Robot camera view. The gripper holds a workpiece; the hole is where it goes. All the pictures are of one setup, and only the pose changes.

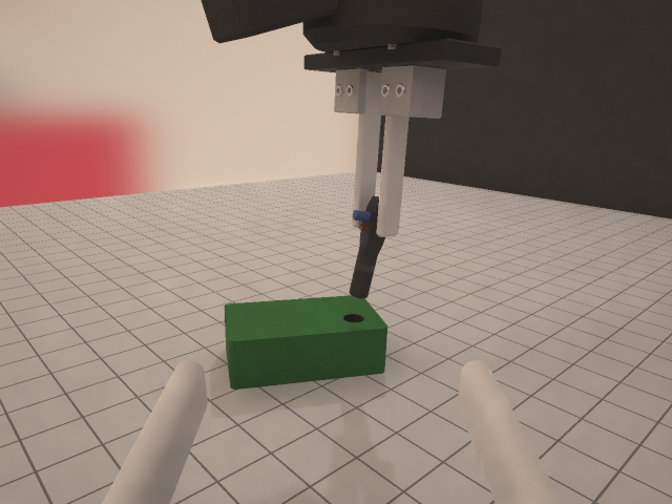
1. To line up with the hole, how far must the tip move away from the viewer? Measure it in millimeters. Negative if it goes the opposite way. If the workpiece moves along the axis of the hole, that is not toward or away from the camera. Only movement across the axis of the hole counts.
2.2
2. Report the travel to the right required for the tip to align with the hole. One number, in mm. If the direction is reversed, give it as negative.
-1.5
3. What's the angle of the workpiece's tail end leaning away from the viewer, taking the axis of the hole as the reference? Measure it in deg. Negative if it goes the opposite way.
-2
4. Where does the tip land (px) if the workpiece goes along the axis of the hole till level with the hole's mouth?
(357, 320)
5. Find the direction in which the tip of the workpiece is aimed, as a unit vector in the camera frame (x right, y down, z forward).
[-0.20, 0.92, 0.33]

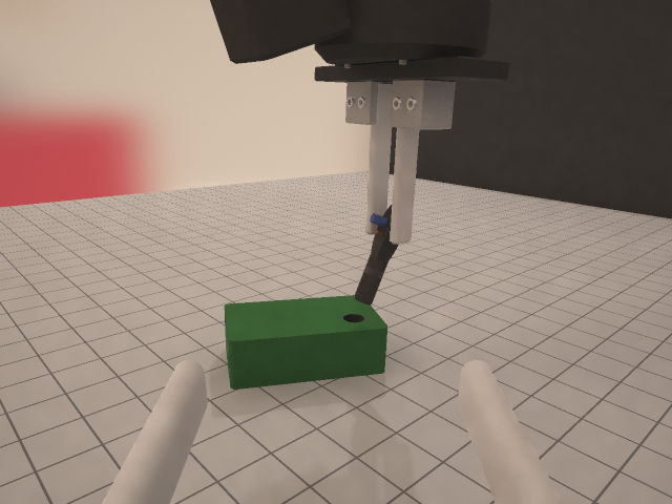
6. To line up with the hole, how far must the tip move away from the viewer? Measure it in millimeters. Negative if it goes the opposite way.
3.9
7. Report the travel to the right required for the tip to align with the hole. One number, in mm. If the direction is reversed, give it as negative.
-3.5
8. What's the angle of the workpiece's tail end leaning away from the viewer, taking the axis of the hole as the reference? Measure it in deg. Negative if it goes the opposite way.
12
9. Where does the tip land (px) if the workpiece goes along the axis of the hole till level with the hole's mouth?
(361, 322)
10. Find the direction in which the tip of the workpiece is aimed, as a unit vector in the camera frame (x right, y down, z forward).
[-0.35, 0.93, 0.10]

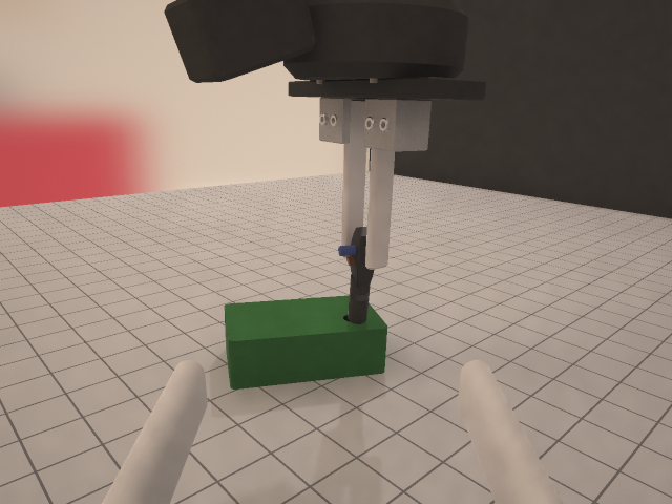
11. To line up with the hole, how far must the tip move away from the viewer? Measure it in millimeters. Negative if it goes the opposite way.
4.1
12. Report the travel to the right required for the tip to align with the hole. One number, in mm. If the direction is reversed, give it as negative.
-1.6
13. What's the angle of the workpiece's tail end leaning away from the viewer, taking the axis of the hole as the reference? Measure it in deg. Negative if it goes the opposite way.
-14
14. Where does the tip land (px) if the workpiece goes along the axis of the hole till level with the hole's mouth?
(357, 322)
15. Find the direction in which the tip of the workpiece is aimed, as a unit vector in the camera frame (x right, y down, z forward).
[-0.04, 0.86, 0.51]

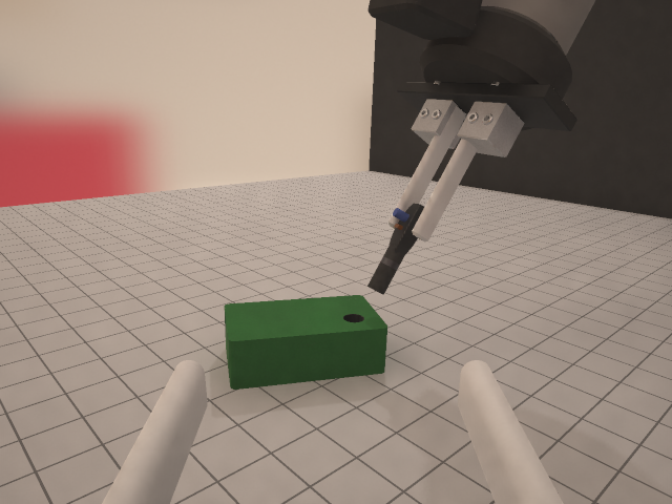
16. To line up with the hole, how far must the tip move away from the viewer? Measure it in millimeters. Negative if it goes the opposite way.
-7.0
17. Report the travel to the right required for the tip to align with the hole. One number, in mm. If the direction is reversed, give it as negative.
-9.1
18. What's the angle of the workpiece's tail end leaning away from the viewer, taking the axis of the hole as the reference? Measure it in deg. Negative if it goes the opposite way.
19
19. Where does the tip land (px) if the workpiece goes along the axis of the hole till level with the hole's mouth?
(374, 313)
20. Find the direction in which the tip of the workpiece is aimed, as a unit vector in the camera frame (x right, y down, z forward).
[-0.47, 0.88, 0.00]

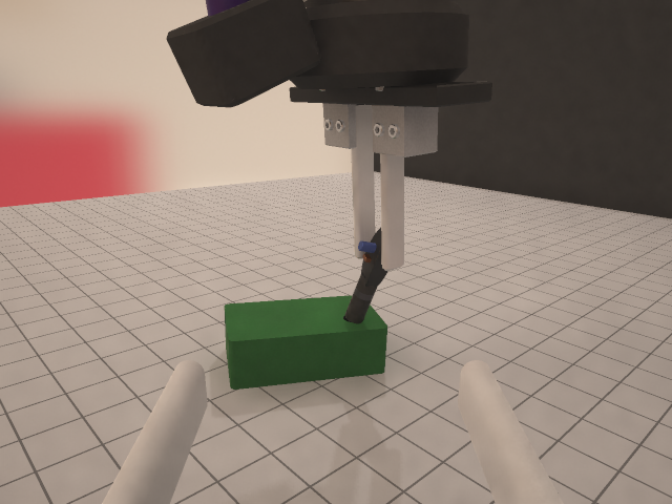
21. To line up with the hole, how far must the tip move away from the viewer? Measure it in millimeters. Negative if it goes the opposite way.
3.1
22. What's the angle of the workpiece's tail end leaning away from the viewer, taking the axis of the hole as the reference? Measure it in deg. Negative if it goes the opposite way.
-9
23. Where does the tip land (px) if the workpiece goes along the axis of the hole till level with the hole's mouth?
(353, 321)
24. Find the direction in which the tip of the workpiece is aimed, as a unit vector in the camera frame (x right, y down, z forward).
[-0.31, 0.85, 0.43]

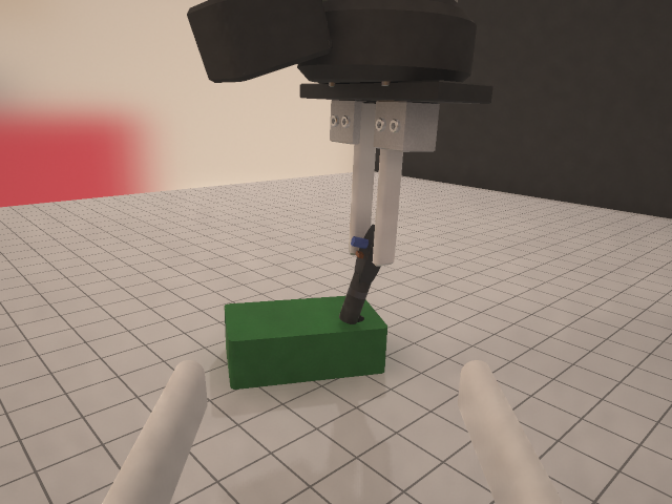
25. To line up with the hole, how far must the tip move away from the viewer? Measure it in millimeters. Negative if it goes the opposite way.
4.9
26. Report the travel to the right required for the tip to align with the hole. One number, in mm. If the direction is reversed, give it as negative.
2.6
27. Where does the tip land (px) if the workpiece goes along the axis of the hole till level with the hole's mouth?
(347, 322)
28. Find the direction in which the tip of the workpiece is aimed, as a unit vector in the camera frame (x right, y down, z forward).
[-0.30, 0.91, 0.28]

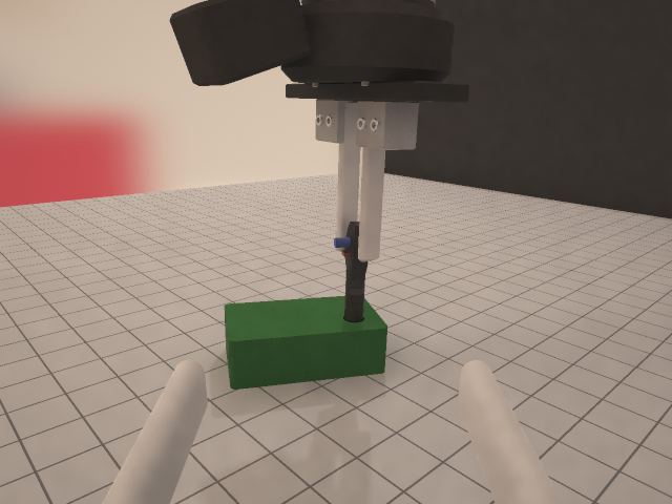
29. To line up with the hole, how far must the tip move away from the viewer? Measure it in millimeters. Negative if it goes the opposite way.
0.0
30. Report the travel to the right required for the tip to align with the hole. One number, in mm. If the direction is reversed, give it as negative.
0.0
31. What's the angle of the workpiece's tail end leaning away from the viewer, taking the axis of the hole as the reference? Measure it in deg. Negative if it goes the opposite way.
0
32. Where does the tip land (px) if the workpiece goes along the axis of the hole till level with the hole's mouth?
(353, 318)
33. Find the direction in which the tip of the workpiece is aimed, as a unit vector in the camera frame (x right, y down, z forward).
[-0.03, 0.96, 0.30]

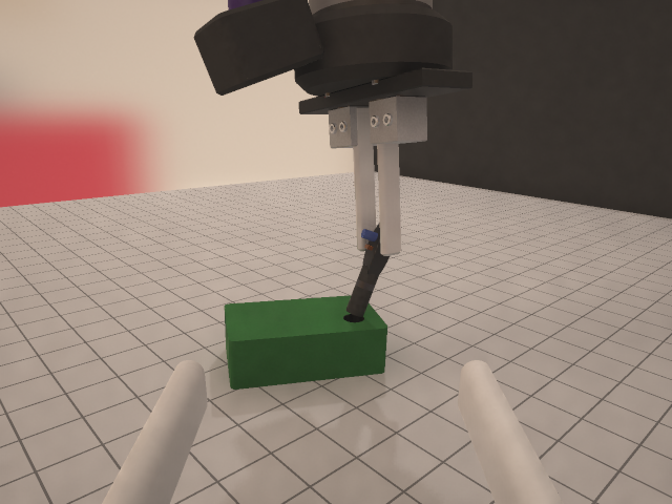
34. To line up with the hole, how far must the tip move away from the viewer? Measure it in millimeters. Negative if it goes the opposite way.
-1.7
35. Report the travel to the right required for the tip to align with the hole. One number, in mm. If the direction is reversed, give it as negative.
-0.2
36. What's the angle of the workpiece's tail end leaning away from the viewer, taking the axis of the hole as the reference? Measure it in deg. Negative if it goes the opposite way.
12
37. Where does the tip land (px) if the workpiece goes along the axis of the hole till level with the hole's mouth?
(354, 316)
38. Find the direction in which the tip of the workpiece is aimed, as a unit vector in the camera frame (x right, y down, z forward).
[-0.35, 0.93, 0.11]
